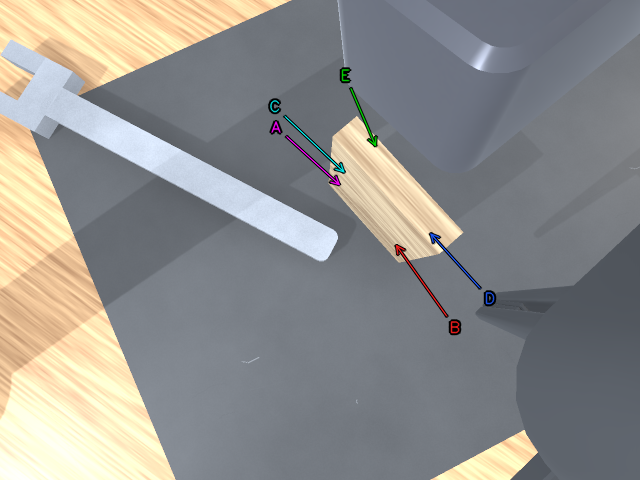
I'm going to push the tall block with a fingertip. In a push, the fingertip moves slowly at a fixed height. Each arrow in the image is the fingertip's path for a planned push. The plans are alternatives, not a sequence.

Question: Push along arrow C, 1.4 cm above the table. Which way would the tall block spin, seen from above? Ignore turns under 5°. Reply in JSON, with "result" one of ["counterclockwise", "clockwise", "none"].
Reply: {"result": "none"}

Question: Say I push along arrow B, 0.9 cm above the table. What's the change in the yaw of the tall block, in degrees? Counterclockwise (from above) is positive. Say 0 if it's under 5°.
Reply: 0
